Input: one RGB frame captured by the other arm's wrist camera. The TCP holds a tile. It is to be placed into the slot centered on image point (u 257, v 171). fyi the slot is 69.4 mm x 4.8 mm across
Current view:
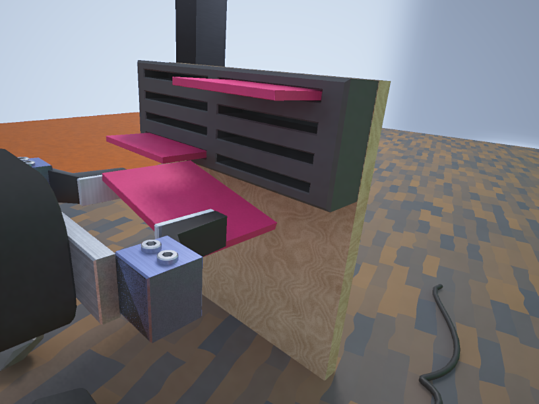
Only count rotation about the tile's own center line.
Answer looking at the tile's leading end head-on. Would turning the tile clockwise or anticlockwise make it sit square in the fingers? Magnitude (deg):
clockwise, 13°
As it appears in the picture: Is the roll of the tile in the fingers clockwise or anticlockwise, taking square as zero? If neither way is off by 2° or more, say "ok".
clockwise
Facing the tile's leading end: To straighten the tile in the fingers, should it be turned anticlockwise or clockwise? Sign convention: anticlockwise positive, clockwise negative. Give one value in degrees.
-13
